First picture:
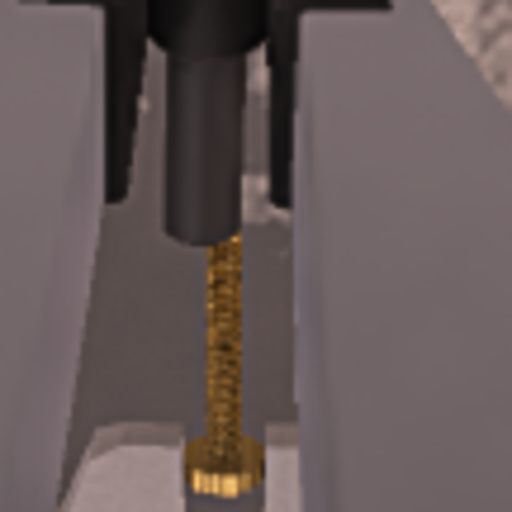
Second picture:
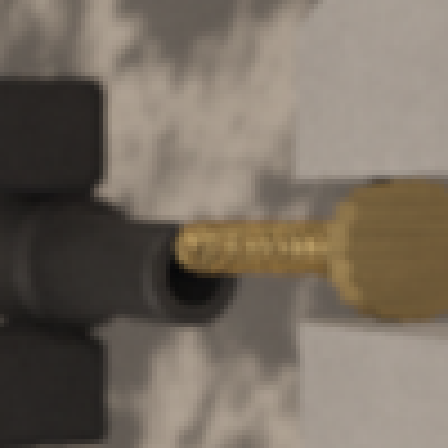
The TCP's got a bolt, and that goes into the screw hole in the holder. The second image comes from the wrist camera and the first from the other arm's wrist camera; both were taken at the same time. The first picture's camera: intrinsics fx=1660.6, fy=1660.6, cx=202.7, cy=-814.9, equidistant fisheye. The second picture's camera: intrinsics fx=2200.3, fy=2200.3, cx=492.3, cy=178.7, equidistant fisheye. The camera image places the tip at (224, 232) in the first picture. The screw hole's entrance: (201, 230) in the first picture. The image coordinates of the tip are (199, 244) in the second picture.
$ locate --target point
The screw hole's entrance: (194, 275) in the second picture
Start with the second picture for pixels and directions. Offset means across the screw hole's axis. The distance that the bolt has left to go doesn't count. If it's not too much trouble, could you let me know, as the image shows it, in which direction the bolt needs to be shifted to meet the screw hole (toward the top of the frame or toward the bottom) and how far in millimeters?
Toward the bottom of the frame, 1.8 mm
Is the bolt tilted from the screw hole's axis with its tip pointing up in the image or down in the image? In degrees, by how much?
1 degree down
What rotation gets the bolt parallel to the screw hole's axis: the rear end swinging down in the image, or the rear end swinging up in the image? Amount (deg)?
1 degree down
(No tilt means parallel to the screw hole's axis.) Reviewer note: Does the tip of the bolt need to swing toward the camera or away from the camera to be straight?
The tip needs to swing 2° toward the camera.
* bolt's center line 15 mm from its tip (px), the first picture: (224, 379)
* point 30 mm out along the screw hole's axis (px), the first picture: (194, 506)
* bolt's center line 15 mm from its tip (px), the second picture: (314, 247)
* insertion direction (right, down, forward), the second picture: [-0.54, -0.01, 0.84]
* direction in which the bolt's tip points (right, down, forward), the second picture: [-0.52, 0.02, 0.86]
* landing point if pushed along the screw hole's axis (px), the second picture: (197, 244)
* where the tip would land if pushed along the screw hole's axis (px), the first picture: (224, 230)
